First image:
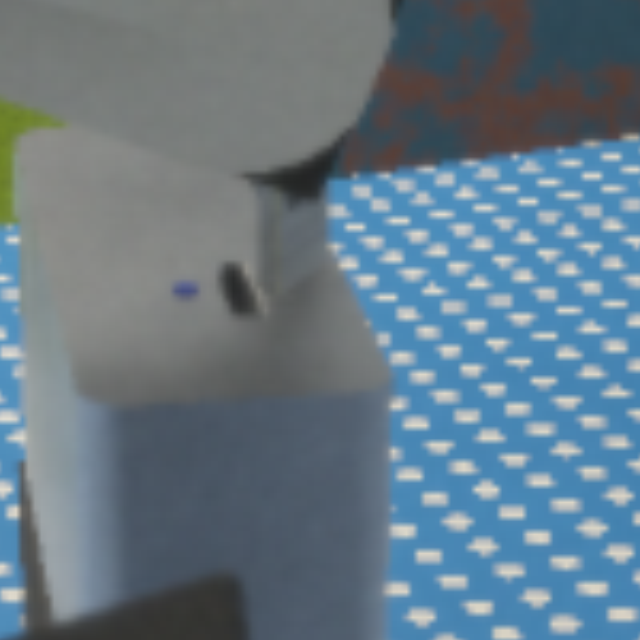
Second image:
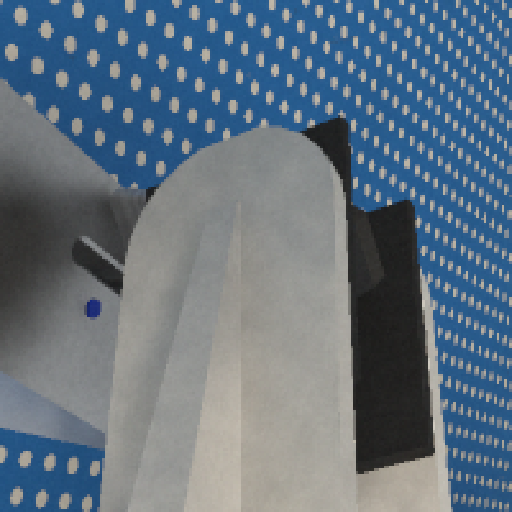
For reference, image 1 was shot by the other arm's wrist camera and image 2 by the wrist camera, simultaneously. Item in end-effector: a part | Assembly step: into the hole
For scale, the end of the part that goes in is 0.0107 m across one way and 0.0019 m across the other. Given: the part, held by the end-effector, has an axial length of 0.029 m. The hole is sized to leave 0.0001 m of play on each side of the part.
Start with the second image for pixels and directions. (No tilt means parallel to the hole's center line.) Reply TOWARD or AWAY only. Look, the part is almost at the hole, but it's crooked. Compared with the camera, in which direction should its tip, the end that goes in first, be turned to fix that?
TOWARD
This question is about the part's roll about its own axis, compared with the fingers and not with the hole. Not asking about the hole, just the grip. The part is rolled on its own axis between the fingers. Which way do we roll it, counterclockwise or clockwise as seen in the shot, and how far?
Counterclockwise, 27°
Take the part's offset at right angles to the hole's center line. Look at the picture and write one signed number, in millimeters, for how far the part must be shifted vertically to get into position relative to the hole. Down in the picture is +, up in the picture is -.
+4 mm
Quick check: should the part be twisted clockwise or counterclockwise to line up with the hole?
counterclockwise
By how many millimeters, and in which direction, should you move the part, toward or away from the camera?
2 mm toward the camera
